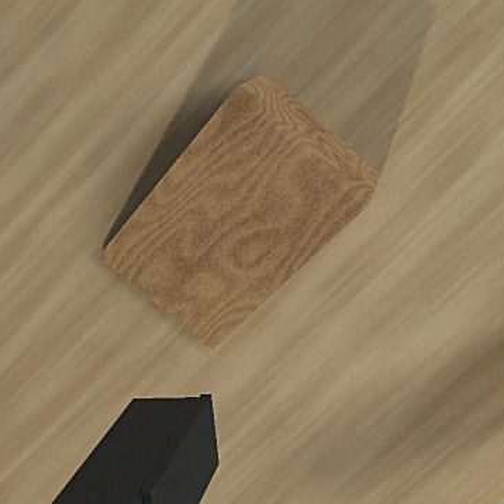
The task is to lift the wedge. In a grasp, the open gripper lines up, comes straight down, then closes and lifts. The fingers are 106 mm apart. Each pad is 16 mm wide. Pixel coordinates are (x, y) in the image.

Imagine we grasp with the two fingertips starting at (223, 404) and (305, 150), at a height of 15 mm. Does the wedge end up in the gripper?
No.
